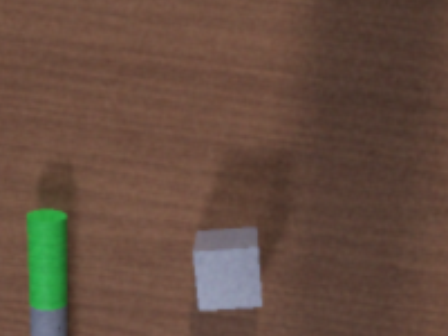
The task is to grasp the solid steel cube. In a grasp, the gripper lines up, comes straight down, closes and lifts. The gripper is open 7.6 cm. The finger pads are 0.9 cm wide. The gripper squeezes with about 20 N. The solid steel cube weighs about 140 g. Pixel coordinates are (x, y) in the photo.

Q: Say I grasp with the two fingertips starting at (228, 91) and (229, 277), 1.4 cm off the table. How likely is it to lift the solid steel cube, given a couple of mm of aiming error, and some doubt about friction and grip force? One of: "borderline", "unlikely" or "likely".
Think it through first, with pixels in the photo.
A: Way in: a finger hits the solid steel cube at (217, 289).
Answer: unlikely
